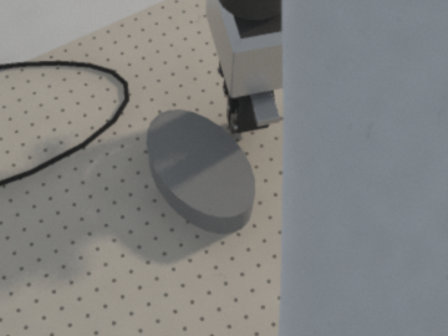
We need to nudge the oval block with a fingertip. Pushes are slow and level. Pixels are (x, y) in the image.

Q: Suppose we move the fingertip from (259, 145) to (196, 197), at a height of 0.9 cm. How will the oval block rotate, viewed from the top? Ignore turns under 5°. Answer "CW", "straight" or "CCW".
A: CW
